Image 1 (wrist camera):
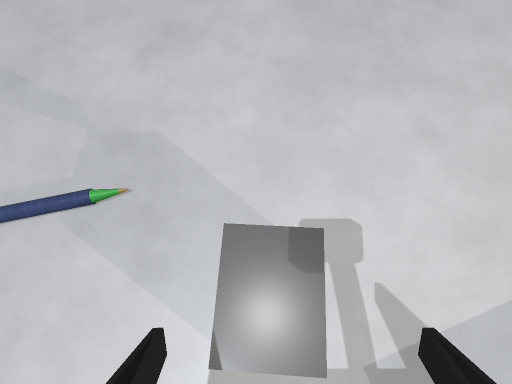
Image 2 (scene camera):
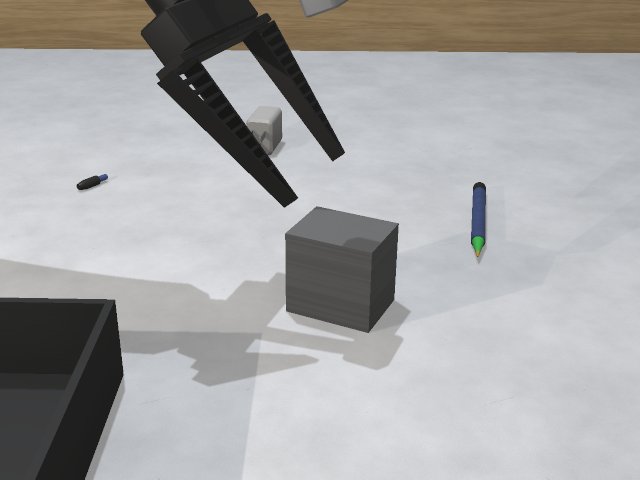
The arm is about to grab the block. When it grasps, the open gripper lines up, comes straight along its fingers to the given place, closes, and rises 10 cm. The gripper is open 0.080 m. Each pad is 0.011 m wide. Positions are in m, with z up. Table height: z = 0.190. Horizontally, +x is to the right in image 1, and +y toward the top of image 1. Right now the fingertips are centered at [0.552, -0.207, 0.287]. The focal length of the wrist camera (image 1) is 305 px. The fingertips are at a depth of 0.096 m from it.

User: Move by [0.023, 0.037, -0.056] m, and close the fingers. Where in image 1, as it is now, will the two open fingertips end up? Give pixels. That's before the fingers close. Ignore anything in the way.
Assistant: [247, 256] and [399, 255]

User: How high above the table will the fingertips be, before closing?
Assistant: 0.040 m

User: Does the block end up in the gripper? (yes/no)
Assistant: no

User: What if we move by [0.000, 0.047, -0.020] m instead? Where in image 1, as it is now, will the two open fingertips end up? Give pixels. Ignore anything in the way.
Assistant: [191, 219] and [375, 217]

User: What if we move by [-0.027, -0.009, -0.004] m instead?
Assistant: [84, 371] and [333, 372]

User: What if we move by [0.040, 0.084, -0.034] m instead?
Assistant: [279, 159] and [434, 157]

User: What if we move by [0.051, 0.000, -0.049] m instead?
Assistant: [307, 334] and [484, 334]

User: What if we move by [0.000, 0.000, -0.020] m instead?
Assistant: [181, 337] and [395, 337]

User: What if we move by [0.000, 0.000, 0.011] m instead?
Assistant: [153, 343] and [438, 344]
